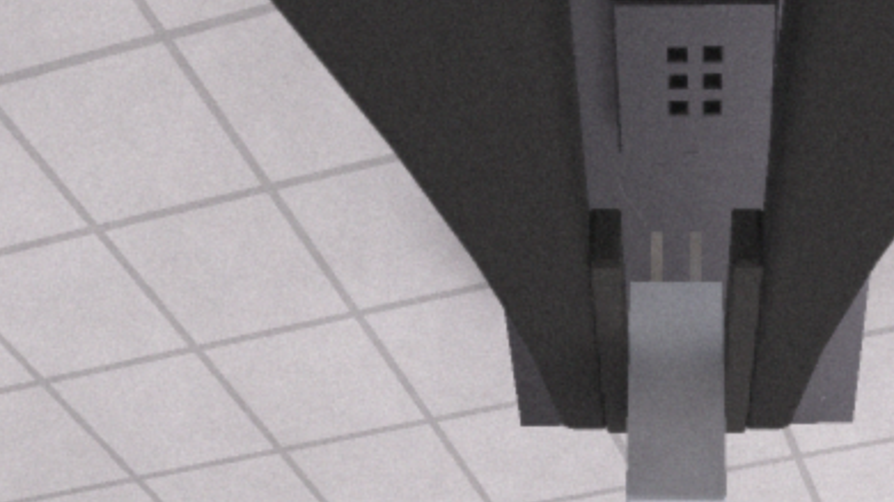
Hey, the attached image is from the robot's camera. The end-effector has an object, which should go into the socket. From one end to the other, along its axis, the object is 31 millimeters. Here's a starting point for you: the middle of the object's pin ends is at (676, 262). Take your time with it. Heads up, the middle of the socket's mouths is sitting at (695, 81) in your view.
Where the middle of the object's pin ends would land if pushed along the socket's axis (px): (676, 76)
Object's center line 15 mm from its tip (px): (676, 388)
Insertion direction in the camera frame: [0.00, -0.81, 0.59]
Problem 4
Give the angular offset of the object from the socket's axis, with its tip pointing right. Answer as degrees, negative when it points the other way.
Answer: 0
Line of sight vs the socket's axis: 41°
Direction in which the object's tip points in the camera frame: [0.00, -0.81, 0.59]
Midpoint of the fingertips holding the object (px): (676, 410)
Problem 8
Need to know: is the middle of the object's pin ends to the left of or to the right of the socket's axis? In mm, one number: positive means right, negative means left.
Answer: -1.9
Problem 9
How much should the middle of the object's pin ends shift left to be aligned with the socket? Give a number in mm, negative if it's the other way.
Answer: -1.9
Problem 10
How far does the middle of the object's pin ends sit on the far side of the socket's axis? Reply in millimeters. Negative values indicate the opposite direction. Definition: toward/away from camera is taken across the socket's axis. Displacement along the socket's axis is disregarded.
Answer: -0.7
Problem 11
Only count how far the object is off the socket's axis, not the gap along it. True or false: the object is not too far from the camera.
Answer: True
